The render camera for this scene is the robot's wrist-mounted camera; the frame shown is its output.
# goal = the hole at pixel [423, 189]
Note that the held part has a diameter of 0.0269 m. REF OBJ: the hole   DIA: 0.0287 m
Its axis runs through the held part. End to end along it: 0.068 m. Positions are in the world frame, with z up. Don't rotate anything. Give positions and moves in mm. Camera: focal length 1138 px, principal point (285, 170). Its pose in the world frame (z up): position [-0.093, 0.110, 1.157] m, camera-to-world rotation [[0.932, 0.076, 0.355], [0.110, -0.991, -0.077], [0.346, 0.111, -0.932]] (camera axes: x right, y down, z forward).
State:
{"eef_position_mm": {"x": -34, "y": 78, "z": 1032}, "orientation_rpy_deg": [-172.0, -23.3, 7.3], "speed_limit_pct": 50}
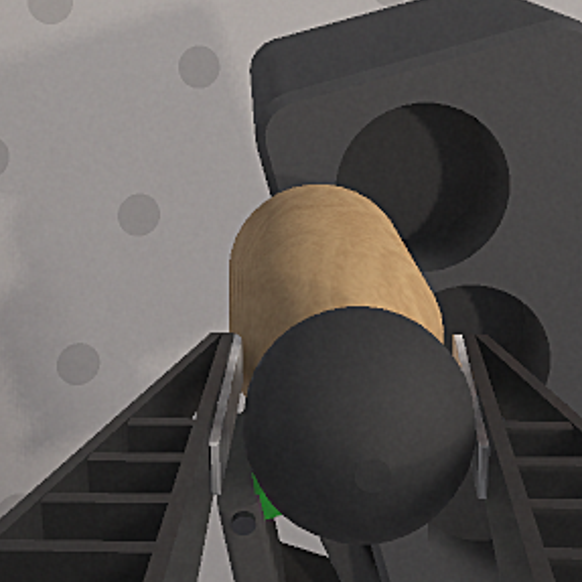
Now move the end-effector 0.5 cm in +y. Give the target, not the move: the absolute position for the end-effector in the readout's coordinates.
{"x": -34, "y": 83, "z": 1032}
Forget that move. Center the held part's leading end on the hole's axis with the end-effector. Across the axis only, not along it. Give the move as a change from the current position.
{"x": 16, "y": 11, "z": 7}
